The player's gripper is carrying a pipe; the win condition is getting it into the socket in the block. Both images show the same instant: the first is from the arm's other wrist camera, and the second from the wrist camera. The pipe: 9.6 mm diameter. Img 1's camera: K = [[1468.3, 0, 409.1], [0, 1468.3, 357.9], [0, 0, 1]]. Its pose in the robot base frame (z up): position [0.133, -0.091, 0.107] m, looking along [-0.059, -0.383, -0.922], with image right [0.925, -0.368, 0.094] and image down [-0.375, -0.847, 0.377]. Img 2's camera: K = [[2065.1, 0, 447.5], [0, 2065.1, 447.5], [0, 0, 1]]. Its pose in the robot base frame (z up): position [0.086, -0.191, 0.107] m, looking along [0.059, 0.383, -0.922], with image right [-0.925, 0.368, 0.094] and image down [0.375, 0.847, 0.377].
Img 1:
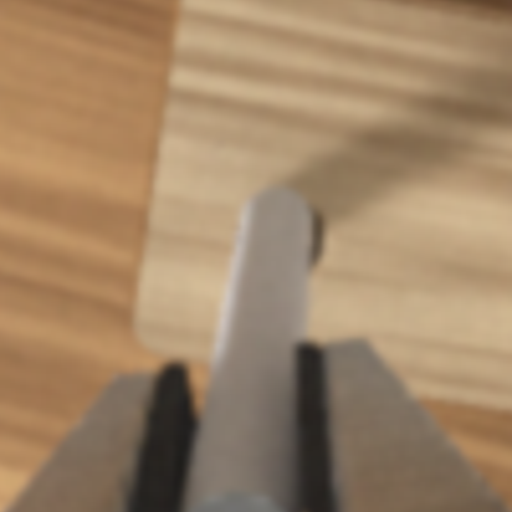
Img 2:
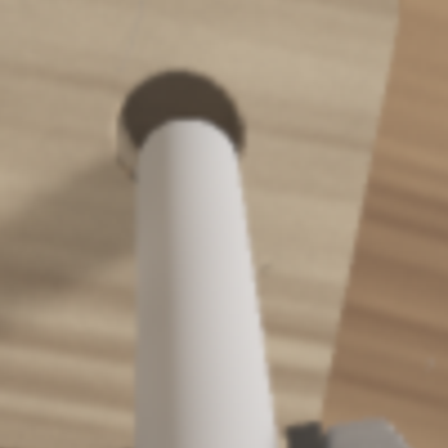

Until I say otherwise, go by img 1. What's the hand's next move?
Tilt the pipe's rear end 2° right and 2° farther from the camera, pivoting on its tip. Shift the pipe 3.2 mm farther from the camera. Then push it straight in.

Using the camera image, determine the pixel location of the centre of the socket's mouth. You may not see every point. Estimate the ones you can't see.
[283, 241]

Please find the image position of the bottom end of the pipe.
[277, 220]

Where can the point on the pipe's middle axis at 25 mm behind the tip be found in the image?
[271, 272]

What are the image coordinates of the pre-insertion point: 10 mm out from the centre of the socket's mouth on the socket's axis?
[284, 264]

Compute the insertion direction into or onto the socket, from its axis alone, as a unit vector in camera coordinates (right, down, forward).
[-0.09, -0.38, 0.92]

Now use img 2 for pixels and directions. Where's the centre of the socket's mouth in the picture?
[178, 134]

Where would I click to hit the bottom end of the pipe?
[187, 168]

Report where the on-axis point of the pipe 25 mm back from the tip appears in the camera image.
[193, 251]

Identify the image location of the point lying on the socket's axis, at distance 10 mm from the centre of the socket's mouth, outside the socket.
[175, 160]

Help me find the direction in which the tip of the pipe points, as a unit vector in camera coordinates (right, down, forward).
[-0.13, -0.41, 0.90]

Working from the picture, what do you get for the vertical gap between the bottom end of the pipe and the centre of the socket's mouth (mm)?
0.4

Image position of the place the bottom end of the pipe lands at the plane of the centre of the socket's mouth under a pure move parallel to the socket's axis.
[187, 167]

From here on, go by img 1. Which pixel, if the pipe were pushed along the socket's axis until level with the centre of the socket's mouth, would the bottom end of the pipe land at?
[277, 219]

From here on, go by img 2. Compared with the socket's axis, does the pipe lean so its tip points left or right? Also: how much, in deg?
2° left
